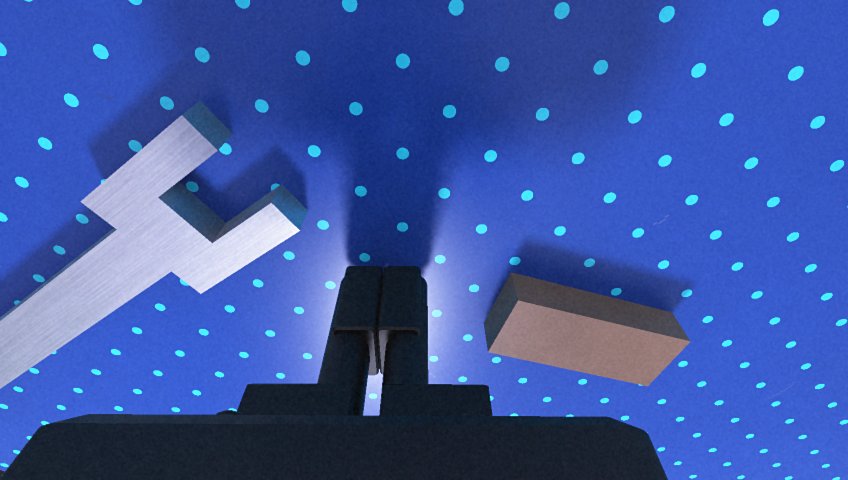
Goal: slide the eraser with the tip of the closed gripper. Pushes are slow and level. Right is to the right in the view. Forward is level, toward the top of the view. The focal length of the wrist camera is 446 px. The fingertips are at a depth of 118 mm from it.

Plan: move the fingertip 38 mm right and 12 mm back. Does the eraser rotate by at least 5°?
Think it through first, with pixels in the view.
The push goes from [384, 289] to [521, 321].
In the view, it goes mostly right.
The center of mass is at [582, 331].
The push's line passes through the center of mass.
Pushing right, through the center of mass, slides it with almost no turn.
Answer: No.
